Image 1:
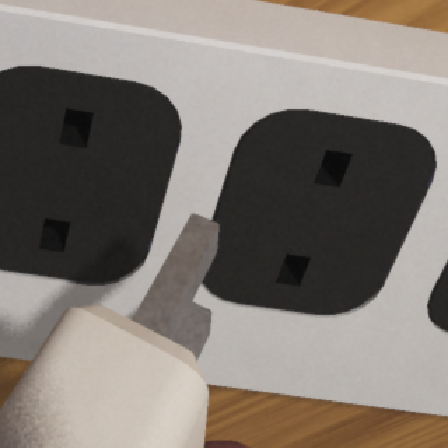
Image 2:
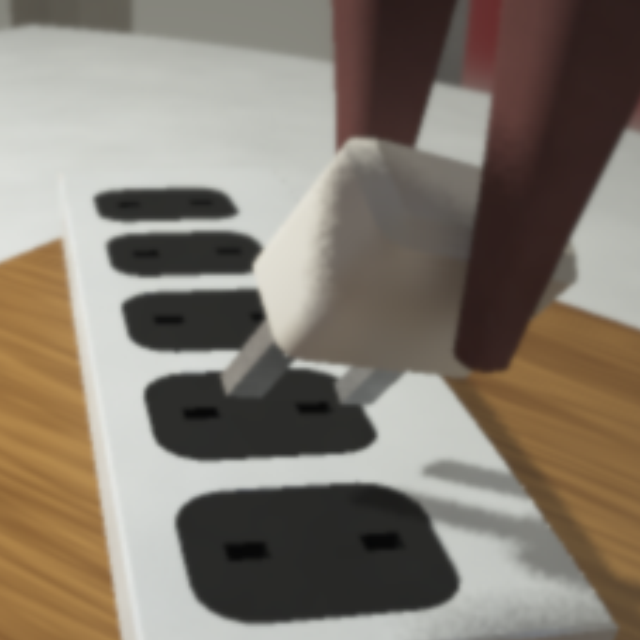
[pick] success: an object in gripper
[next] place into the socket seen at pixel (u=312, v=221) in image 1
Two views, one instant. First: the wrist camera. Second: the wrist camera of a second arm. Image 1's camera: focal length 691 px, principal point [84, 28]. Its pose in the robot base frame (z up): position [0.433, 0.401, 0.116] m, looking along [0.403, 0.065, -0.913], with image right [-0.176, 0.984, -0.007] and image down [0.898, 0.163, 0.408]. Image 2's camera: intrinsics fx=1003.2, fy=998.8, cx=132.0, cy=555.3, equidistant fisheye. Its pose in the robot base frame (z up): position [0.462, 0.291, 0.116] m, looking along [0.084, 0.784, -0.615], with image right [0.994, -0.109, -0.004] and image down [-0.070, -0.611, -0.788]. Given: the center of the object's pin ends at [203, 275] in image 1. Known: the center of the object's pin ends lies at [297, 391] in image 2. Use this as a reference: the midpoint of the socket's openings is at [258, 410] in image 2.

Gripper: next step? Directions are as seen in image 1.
Tilt the object's back end 34° to the right and 4° toward the viewer, pivoting on its tip. Roll it 10° clockwise, as seen from its back end. Shift the object 18.9 mm to the right and 9.9 mm away from the viewer. Then slide it straight in.
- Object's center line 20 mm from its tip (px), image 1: [141, 397]
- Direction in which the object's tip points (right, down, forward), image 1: [0.51, -0.56, 0.65]
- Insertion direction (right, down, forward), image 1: [0.01, -0.41, 0.91]
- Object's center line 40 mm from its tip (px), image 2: [439, 242]
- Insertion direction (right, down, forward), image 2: [0.00, 0.79, 0.62]
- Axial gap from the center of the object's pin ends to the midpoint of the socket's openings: 15.6 mm
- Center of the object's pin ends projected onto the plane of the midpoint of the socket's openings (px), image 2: [289, 471]
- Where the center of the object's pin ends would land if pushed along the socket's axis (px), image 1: [189, 207]

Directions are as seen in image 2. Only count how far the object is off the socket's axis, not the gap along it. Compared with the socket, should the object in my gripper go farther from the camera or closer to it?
It should go farther from the camera.

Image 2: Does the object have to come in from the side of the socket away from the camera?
No

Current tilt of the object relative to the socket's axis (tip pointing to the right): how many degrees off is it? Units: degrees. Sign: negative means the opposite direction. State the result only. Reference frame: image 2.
-26

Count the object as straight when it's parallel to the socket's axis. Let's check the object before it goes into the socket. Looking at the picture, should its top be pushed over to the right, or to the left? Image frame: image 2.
Left
